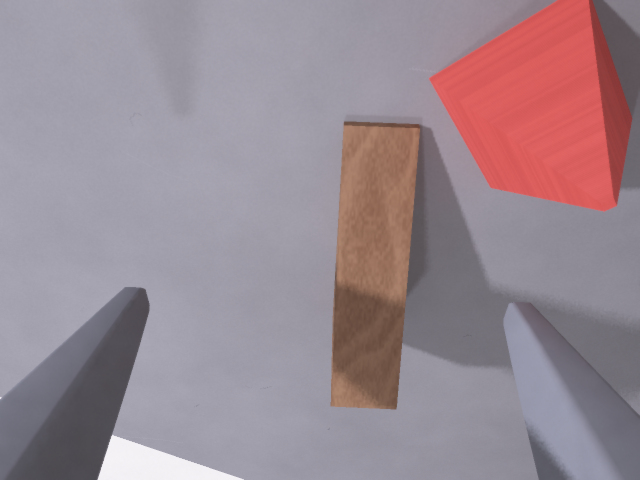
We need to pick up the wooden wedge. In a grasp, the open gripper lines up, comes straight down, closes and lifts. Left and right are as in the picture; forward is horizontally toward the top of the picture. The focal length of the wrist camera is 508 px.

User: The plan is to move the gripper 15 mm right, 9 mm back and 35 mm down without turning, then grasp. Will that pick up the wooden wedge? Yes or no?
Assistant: Yes

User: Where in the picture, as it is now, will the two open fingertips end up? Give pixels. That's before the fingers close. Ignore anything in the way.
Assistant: (224, 246) and (517, 257)

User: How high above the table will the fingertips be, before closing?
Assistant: 13 mm
